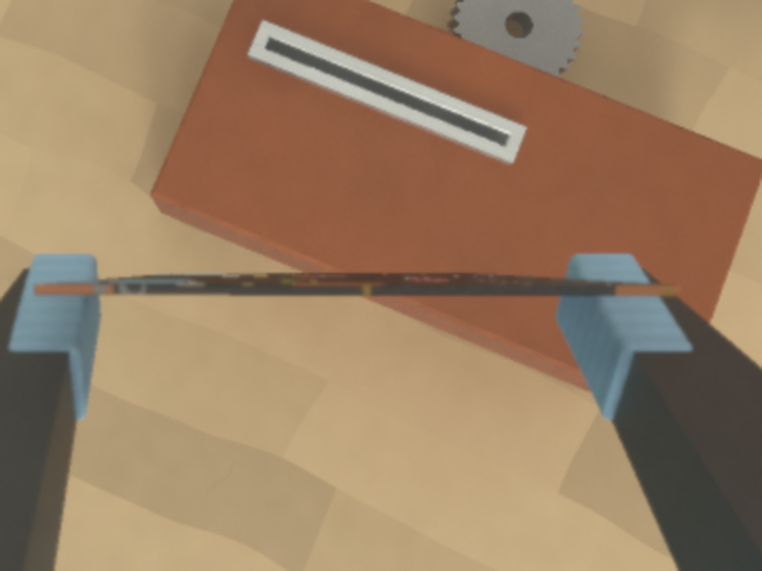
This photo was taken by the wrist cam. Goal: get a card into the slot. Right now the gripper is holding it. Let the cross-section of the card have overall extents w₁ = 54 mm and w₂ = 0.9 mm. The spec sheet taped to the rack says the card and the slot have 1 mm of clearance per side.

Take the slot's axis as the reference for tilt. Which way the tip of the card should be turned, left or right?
It should be turned to the left.

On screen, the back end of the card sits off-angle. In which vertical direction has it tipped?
Down

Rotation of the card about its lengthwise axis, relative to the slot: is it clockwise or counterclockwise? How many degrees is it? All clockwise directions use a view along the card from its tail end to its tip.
Counterclockwise, 23°

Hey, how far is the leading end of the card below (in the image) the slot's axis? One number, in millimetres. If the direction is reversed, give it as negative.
40
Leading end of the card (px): (319, 275)
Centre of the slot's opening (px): (386, 90)
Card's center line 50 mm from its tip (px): (331, 281)
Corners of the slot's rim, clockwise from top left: (269, 36), (510, 134), (505, 146), (264, 47)
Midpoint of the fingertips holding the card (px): (330, 286)
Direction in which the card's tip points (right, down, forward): [0.09, 0.08, 0.99]
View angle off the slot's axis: 16°
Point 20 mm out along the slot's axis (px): (405, 68)
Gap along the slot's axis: 33 mm
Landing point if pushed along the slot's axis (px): (301, 278)
